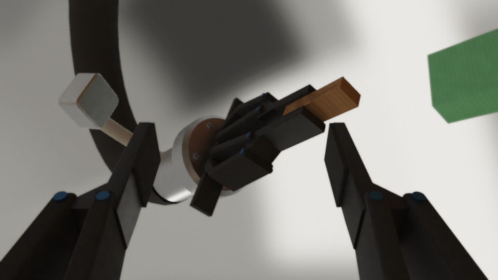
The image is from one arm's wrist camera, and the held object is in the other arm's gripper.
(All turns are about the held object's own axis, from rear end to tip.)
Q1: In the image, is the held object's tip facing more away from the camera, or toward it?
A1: Toward
